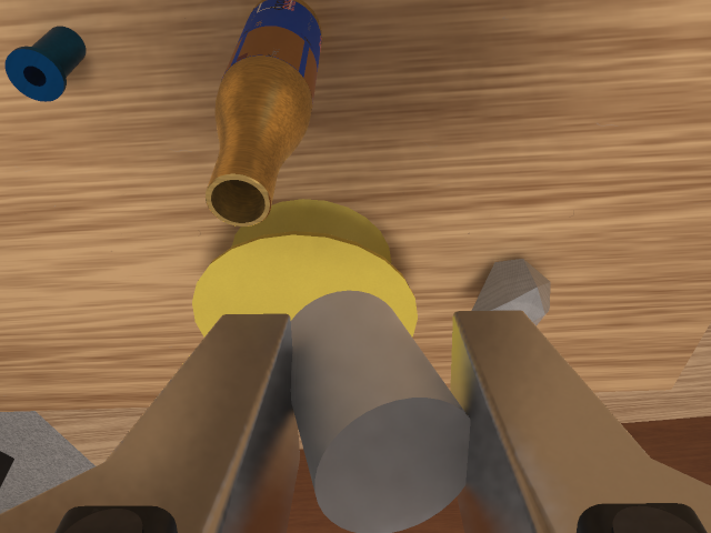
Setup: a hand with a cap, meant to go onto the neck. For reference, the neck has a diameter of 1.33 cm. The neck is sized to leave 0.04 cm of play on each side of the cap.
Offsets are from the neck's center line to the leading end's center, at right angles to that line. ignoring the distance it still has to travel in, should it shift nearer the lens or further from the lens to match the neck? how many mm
further from the lens, 8.3 mm

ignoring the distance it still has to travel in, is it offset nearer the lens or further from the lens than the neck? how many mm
nearer the lens, 8.3 mm

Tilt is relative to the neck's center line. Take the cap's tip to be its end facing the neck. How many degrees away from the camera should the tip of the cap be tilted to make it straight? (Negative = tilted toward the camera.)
-23°

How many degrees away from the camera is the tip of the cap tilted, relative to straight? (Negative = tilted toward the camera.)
23°

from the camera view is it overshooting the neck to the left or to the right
to the right

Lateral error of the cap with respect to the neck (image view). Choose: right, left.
Right

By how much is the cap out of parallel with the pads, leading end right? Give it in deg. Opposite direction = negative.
-17

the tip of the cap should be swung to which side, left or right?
right

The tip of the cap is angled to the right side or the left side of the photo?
It is angled to the left side.

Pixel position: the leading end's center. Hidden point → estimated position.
[341, 345]

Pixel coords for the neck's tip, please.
[238, 202]

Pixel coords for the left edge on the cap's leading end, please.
[280, 344]

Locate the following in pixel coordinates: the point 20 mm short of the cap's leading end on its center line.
[385, 439]

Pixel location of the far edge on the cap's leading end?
[335, 397]

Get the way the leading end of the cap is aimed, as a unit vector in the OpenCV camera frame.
[-0.27, -0.39, 0.88]

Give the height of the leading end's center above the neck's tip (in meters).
0.0392 m

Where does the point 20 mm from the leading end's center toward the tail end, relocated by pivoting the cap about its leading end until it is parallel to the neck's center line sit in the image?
[337, 482]

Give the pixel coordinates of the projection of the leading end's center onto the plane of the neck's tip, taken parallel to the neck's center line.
[347, 187]

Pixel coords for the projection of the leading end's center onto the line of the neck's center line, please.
[194, 360]
